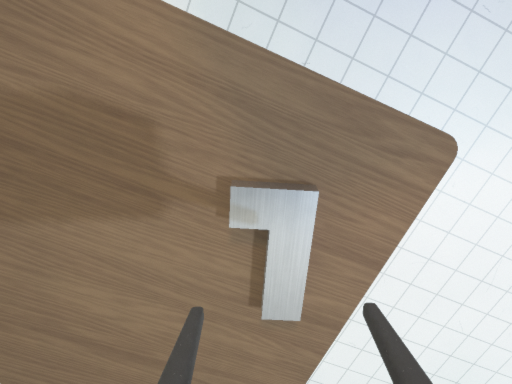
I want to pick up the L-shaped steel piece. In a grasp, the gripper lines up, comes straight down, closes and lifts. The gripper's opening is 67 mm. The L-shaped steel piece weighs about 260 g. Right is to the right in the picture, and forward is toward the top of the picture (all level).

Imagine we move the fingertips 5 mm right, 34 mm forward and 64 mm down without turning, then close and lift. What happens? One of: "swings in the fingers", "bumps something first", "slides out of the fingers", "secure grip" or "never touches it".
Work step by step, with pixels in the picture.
Open fingertips: (225, 184) and (343, 181)
Their height above the table: 7 mm
Way in: clear.
The fingers overlap it by 4 mm from their tips.
They meet a corner or a slope.
That's too steep for friction to hold.
Answer: slides out of the fingers

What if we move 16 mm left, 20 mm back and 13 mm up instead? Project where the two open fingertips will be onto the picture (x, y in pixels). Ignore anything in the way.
(163, 376) and (328, 372)

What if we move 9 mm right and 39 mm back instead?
(229, 379) and (373, 375)

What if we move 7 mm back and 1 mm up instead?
(204, 326) and (361, 322)

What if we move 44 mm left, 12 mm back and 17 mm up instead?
(85, 370) and (259, 366)

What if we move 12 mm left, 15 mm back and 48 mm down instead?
(195, 275) and (312, 272)

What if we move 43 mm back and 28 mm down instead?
(215, 338) and (337, 335)

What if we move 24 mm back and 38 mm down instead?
(216, 297) and (336, 295)
